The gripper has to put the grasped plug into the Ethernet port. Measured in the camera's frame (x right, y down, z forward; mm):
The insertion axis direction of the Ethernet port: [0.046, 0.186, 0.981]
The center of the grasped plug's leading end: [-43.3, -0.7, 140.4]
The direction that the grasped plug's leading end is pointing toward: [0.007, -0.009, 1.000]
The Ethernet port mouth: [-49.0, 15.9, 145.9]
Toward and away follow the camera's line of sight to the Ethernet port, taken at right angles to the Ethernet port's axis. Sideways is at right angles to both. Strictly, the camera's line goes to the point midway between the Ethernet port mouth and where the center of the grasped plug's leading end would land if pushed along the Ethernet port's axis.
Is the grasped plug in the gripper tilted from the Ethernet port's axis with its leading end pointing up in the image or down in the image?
Up
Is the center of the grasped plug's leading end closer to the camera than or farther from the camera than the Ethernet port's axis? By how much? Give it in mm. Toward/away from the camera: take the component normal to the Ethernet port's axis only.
Closer, 0.5 mm
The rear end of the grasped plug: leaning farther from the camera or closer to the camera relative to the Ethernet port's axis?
Closer
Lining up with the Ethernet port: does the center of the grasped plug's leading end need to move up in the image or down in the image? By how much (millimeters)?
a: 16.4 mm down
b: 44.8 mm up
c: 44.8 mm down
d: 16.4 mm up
a
